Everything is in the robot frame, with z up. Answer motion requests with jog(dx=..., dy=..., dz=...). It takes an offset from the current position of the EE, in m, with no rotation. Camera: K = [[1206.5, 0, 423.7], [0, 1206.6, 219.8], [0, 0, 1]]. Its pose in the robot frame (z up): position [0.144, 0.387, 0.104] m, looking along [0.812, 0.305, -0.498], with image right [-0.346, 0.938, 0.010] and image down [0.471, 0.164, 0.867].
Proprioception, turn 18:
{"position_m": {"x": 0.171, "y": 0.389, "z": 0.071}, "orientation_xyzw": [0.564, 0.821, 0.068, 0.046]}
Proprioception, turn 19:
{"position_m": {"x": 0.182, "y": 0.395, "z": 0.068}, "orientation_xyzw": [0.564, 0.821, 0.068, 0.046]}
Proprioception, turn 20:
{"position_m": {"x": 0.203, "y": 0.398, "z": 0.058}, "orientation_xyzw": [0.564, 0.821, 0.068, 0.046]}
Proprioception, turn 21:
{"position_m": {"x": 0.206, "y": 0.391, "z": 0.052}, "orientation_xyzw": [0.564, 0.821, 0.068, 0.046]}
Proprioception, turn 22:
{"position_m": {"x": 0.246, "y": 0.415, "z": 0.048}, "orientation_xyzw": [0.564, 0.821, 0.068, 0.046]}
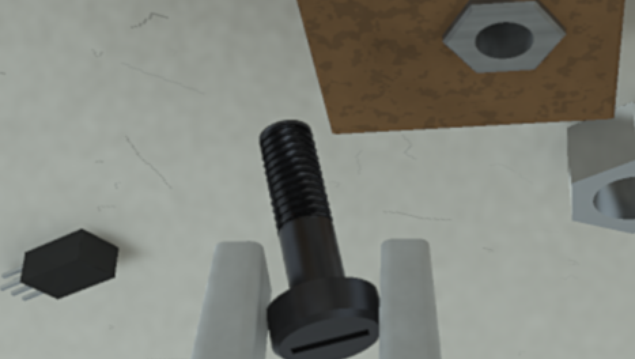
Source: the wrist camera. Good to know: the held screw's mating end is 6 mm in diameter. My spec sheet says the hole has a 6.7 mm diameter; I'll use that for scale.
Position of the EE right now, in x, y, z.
{"x": 0.246, "y": 0.415, "z": 0.048}

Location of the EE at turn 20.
{"x": 0.203, "y": 0.398, "z": 0.058}
